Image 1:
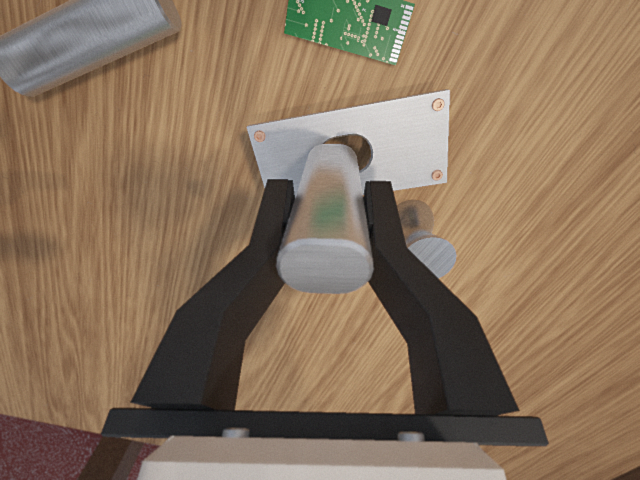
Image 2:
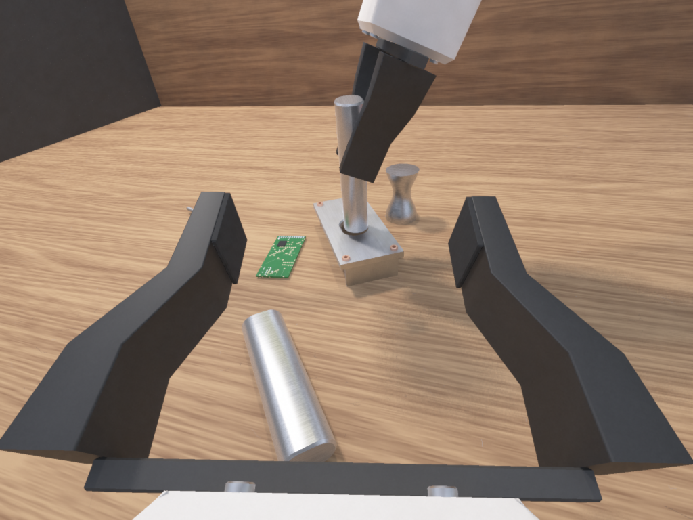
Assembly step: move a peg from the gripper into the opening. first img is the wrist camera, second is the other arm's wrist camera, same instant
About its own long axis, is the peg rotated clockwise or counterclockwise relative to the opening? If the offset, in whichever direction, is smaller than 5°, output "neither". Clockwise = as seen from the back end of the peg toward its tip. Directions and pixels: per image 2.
Clockwise
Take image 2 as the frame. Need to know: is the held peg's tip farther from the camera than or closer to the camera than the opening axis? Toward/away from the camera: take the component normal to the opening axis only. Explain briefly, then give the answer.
Image 2: tip at (355, 225), opening at (353, 226)
Image 1: tip at (332, 161), opening at (345, 156)
Let g be the gap along the axis, d the offset away from image 2's camera, and s the offset to the right in image 2
s ≈ 1.9 mm
In image 2 it looks 0.6 mm out along the axis: 0.86 g + 0.5 d = 0.6
In image 1 it looks -7.1 mm across the axis (right is positive): 0.98 d - 0.21 s = -7.1
Solving: g = 4.7 mm, d = -6.8 mm
Answer: Closer
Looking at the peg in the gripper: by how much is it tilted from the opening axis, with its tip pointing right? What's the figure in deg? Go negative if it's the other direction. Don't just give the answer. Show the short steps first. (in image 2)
Tip at (355, 225)
50 mm back along its center line: (352, 163)
If it were straight, that would be at (352, 163)
The difference has a component of 0.4 px right
At about 1.43 px/mm, that's 0.4 / 1.43 = 0.3 mm
Its back end leans asin(0.3 / 50) = 0° that way
Answer: 0
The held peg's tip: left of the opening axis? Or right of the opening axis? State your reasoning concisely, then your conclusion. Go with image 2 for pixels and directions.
Tip at (355, 225), opening at (353, 226)
Gap along the axis ≈ 4.7 mm
Pushed straight in, it lands at (356, 230)
Its miss has a component of 2.4 px right
Scale that way ≈ 1.25 px/mm
Offset = 2.4 / 1.25 = 1.9 mm
Answer: Right
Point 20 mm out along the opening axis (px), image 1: (346, 168)
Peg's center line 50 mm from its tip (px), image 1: (329, 202)
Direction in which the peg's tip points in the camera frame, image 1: [0.03, -0.53, 0.85]
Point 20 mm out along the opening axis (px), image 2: (351, 203)
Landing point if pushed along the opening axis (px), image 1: (332, 158)
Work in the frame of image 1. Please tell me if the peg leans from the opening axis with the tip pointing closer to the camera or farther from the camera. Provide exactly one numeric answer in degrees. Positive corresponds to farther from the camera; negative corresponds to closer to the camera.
0
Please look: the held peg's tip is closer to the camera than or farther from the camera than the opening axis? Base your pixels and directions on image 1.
Farther
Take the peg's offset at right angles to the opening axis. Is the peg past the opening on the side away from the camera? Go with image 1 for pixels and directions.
Yes
